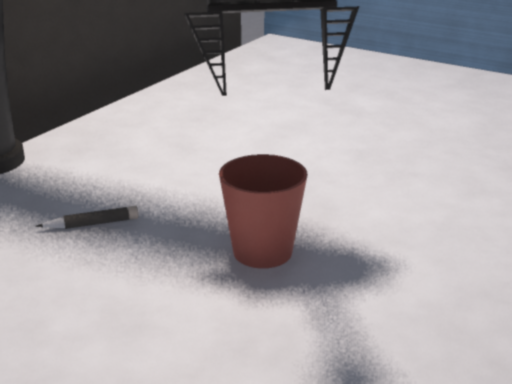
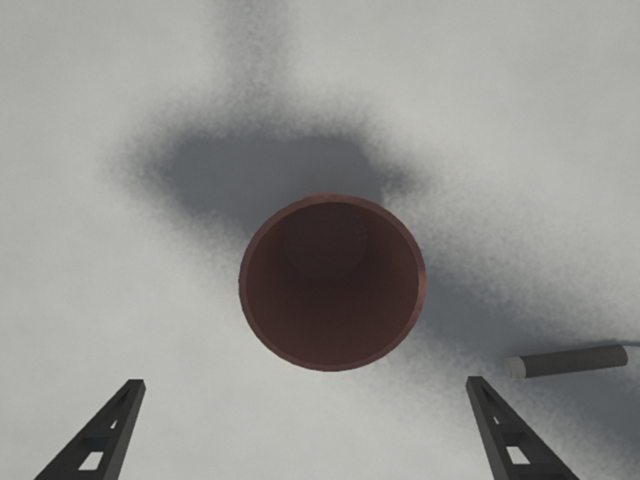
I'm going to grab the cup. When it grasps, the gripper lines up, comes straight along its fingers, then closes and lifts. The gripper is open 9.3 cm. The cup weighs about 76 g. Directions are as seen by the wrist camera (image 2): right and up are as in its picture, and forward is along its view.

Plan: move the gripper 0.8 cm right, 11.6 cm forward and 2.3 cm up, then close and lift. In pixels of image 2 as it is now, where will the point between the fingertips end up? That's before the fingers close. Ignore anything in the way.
(327, 273)

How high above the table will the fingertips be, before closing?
5.7 cm

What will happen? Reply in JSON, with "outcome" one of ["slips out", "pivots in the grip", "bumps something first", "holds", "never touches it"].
{"outcome": "holds"}

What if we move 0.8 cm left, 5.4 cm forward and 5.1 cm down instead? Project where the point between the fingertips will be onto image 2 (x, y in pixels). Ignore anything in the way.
(290, 467)

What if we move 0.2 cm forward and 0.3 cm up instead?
(307, 370)

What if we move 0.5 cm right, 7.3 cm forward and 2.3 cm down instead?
(322, 384)

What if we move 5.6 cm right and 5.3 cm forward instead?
(448, 342)
